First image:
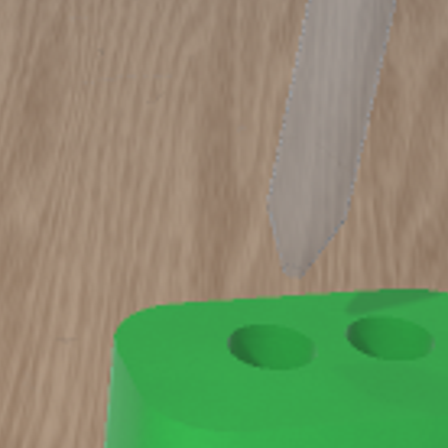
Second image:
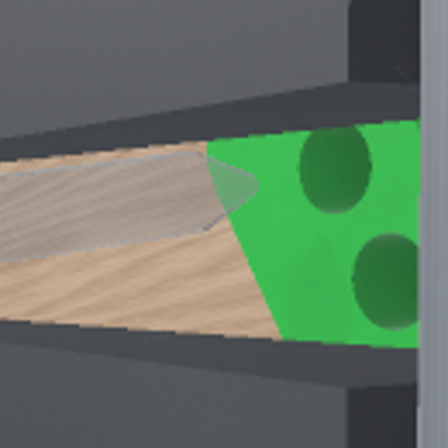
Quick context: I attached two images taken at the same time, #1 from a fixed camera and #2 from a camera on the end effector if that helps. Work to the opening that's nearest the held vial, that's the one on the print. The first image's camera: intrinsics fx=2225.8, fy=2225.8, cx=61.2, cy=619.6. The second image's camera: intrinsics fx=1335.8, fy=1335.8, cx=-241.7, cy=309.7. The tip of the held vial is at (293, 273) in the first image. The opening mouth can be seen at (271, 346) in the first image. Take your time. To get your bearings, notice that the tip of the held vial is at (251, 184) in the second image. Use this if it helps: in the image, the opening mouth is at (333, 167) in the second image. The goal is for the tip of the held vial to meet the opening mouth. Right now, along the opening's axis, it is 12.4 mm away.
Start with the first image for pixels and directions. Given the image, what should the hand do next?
Tilt the held vial's back end 4° to the left, pivoting on its tip. Shift the held vial 1.5 mm to the left and 1.8 mm further from the camera. Then push it straight in.
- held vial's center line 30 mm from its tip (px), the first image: (338, 61)
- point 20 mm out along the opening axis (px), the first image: (290, 213)
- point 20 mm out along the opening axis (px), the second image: (213, 172)
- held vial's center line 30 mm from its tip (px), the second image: (57, 211)
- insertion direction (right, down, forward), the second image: [0.92, -0.08, 0.38]
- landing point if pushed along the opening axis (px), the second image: (325, 180)
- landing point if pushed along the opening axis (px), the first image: (281, 354)
